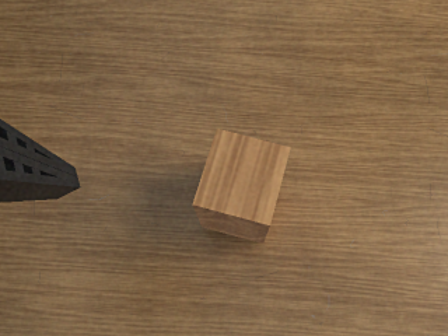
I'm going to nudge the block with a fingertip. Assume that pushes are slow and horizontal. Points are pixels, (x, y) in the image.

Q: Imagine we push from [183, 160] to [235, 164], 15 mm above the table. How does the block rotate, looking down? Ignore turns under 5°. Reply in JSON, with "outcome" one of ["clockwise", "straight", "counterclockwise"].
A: {"outcome": "clockwise"}
